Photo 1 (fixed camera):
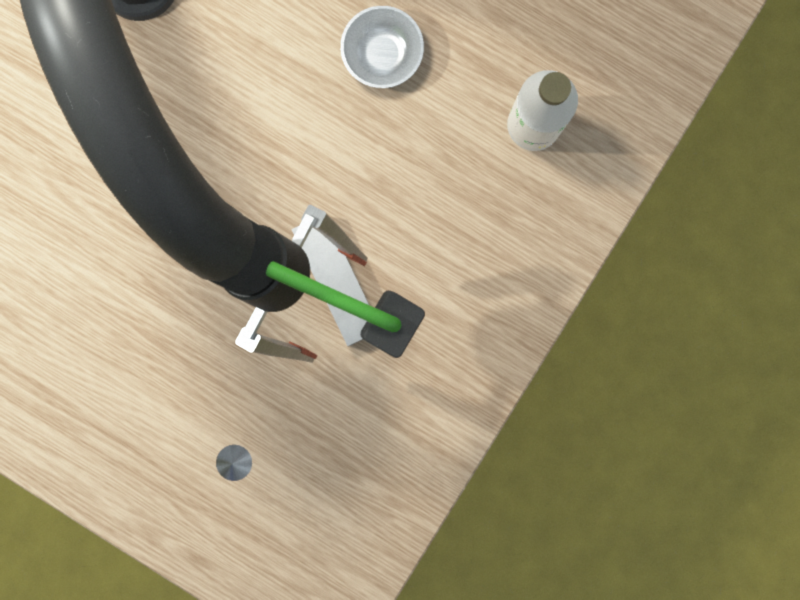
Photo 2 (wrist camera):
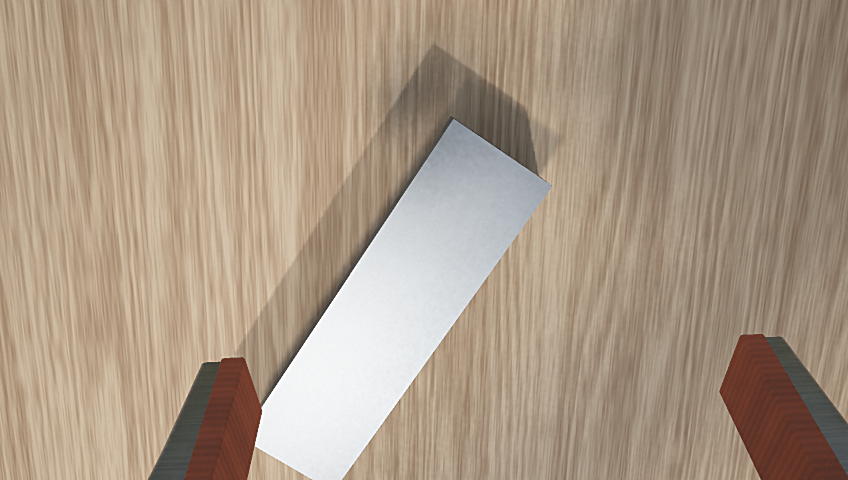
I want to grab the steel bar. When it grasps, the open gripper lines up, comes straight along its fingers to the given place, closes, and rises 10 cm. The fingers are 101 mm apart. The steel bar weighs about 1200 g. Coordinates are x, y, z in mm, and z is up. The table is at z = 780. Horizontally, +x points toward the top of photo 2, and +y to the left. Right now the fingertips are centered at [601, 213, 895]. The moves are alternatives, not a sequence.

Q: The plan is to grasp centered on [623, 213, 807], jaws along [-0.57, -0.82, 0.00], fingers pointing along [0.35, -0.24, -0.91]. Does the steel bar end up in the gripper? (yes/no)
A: no

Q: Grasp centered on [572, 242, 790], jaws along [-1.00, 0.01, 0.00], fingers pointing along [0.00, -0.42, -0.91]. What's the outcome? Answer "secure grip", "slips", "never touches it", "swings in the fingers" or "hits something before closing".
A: hits something before closing

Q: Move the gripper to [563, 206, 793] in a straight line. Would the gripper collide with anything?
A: Yes

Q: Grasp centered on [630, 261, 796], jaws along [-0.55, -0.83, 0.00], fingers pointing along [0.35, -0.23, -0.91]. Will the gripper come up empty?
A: Yes

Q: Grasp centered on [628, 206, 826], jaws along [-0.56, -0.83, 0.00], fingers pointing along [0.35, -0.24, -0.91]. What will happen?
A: The fingers miss it, and close on air.

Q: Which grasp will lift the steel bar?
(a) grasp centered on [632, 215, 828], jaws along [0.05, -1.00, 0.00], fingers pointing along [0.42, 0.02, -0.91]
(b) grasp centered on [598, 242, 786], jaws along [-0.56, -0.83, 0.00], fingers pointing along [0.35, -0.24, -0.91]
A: (b)

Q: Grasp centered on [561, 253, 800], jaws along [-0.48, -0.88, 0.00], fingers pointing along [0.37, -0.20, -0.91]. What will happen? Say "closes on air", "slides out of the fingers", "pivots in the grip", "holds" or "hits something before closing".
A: pivots in the grip

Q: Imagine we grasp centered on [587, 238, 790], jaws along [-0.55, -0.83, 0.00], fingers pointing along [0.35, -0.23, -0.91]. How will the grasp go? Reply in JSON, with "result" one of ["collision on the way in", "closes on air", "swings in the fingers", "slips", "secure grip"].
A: {"result": "secure grip"}

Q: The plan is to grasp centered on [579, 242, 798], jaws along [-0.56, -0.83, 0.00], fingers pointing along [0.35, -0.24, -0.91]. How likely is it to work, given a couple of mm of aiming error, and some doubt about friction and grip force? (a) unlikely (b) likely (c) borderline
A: b
